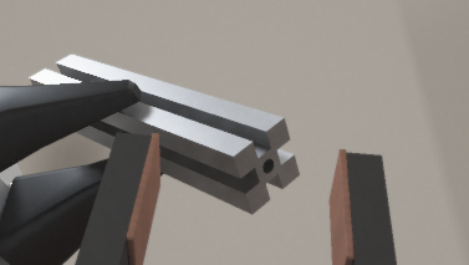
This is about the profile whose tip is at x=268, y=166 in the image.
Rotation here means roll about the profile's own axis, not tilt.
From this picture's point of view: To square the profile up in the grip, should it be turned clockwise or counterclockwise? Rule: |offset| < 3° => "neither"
counterclockwise
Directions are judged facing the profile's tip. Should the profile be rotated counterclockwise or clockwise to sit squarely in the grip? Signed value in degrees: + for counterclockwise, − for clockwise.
15
